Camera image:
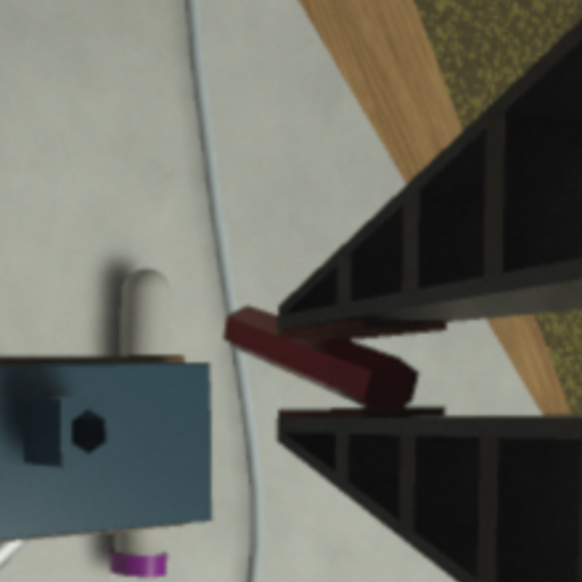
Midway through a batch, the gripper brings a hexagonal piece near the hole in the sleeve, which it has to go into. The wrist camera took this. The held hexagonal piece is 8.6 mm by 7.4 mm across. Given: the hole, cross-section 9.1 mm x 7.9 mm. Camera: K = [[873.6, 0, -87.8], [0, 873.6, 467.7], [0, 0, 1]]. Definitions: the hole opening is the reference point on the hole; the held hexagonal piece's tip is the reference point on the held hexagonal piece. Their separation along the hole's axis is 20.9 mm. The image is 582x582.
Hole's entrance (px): (89, 431)
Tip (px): (243, 327)
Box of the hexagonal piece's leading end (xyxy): [223, 306, 263, 349]
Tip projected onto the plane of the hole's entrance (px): (172, 337)
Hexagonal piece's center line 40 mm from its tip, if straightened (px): (440, 299)

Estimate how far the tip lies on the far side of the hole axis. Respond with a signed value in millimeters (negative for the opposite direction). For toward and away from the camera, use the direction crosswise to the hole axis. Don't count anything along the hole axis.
21.4

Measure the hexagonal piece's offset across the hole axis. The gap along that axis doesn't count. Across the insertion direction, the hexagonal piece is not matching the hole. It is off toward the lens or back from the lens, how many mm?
Back from the lens, 21.4 mm.

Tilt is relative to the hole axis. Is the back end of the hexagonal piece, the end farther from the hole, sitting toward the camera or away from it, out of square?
Toward the camera

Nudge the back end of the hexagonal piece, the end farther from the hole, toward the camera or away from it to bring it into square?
Away from it

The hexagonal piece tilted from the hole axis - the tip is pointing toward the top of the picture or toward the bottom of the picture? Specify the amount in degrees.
Up, 16°

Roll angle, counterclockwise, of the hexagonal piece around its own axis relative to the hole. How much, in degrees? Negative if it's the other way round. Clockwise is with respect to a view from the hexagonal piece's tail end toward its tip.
-1
